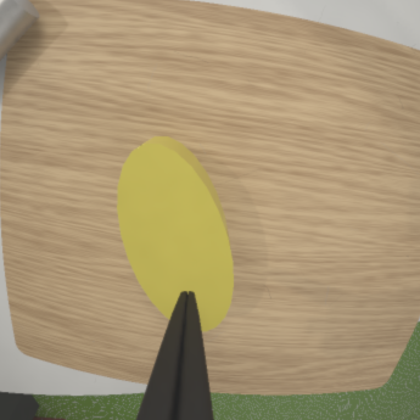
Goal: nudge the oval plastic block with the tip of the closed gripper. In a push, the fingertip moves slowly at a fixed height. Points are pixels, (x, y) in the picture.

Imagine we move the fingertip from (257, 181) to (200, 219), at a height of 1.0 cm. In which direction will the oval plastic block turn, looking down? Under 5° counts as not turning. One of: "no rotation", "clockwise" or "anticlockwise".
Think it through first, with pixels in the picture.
In the picture, it goes mostly left.
The center of mass is at (179, 236). Projected to the push's height, it's at (180, 230).
The push's line passes through the center of mass.
Pushing left, through the center of mass, slides it with almost no turn.
Answer: no rotation
